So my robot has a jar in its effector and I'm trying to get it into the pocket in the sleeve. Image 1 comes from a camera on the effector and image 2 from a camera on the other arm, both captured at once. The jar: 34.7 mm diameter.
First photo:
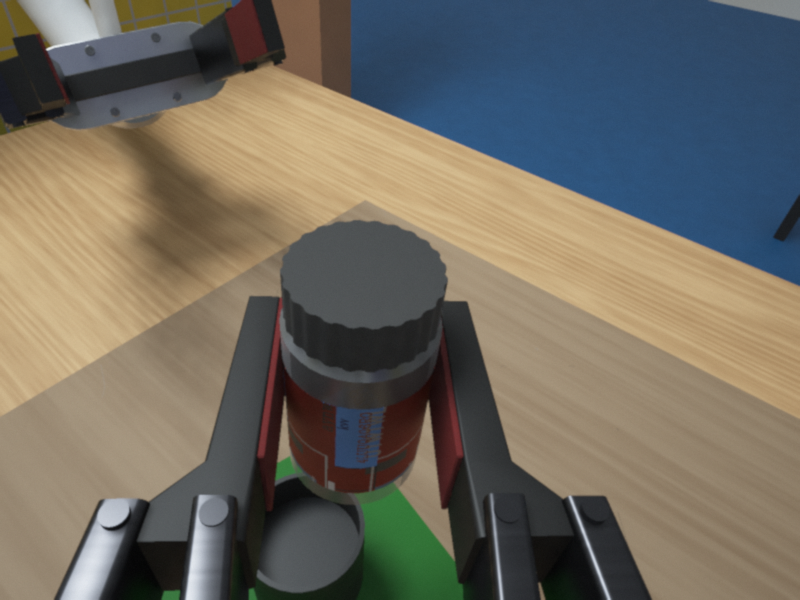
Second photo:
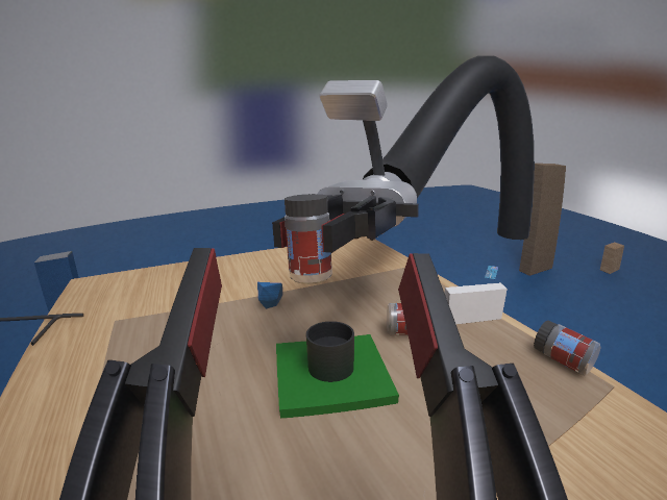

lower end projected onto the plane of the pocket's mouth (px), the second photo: [313, 328]
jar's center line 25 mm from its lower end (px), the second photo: [308, 247]
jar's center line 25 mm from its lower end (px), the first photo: [357, 393]
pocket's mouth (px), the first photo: [303, 527]
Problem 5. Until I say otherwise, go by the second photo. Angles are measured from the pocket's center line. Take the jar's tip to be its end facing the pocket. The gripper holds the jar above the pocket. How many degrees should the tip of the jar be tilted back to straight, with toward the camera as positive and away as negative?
-1.5°
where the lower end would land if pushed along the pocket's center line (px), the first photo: [353, 530]
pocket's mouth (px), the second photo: [330, 333]
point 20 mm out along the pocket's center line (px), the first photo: [299, 497]
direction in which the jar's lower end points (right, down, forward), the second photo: [0.04, 0.95, 0.30]
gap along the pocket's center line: 4.93 cm
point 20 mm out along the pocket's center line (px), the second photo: [329, 312]
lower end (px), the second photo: [310, 276]
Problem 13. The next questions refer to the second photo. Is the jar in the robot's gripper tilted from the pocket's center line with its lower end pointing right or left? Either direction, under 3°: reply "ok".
ok
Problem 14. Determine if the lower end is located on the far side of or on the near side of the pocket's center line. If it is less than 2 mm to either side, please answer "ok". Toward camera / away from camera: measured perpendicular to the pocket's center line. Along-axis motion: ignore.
far side
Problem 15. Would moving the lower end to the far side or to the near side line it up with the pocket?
near side
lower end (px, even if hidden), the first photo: [353, 448]
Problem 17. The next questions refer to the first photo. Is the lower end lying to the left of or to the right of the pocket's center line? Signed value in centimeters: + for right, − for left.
1.64
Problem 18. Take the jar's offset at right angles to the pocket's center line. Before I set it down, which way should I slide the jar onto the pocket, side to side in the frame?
Left
